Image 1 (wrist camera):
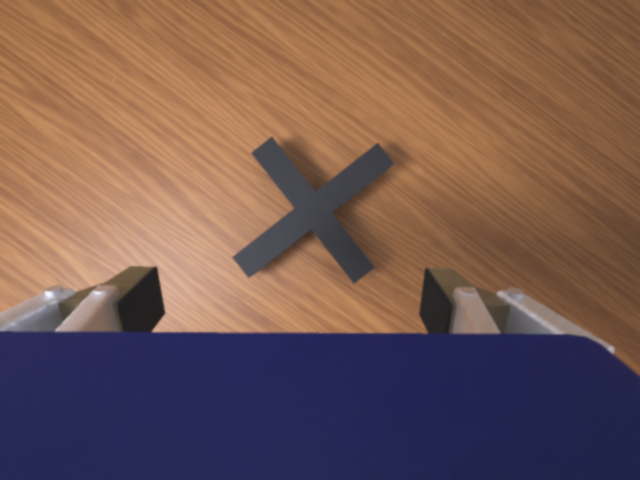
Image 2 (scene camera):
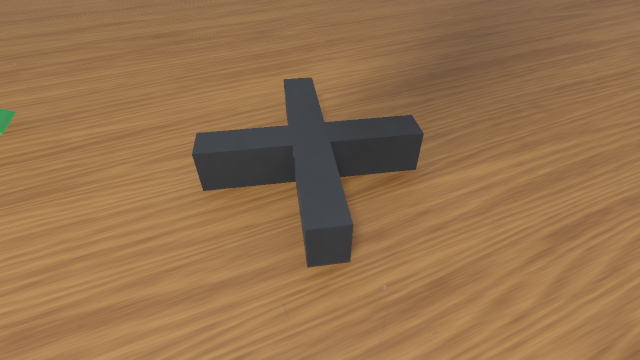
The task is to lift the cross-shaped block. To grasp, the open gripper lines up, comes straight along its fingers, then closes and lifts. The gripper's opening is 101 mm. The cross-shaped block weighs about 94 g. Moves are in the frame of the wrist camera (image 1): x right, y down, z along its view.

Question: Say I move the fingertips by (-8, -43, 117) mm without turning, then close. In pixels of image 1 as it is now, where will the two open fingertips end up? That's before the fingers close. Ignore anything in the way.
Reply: (224, 207) and (363, 208)

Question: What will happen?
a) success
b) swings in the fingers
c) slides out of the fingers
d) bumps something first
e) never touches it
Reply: a

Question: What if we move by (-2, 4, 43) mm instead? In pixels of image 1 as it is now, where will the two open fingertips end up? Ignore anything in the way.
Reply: (195, 285) and (392, 286)

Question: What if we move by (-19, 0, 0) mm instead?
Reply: (113, 290) and (373, 291)

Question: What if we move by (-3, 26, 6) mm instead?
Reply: (161, 353) and (411, 354)

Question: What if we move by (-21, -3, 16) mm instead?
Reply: (130, 277) and (363, 279)

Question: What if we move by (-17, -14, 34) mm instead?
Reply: (158, 250) and (366, 252)

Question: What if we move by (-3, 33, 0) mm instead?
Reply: (154, 374) and (414, 375)

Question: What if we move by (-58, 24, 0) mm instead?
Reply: (12, 351) and (272, 352)
